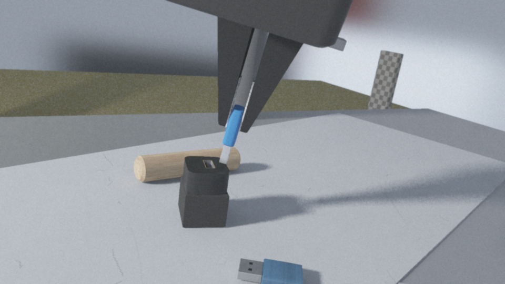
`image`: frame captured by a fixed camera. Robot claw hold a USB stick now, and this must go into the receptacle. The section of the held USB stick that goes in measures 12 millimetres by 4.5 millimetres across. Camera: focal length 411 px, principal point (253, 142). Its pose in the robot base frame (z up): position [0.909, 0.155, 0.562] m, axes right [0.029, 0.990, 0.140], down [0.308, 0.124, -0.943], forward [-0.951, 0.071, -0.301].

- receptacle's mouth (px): (209, 164)
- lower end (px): (223, 159)
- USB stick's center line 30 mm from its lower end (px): (237, 114)
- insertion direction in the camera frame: [-0.14, 0.94, 0.30]
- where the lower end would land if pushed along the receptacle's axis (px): (223, 164)
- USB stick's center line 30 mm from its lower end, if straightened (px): (229, 112)
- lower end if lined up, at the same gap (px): (209, 159)

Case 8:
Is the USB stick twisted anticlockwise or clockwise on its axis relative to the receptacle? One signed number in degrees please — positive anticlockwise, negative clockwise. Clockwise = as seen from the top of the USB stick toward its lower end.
-19.2

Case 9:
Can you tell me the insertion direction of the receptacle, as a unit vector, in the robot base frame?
[0.00, 0.00, -1.00]

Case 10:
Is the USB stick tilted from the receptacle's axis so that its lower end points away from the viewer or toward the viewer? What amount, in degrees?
away, 3.6 deg

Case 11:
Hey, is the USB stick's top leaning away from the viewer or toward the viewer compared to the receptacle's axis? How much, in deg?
toward, 3.6 deg

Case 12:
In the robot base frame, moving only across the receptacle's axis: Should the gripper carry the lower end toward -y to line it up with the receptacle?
yes

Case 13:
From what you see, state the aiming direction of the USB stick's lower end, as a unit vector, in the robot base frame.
[-0.06, -0.14, -0.99]

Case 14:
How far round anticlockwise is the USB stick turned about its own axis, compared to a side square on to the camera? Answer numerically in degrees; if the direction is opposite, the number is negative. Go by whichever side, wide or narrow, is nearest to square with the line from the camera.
-2.1

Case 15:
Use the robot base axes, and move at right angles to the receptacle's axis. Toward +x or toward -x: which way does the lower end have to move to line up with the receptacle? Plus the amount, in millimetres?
+x, 1.9 mm

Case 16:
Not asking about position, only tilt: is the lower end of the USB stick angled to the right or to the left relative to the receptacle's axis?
left

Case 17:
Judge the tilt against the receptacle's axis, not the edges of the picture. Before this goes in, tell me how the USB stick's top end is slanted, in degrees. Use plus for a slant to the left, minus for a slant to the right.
-8.2°

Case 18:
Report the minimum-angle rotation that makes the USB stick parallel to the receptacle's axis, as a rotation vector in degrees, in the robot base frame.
[8, -3, 0]
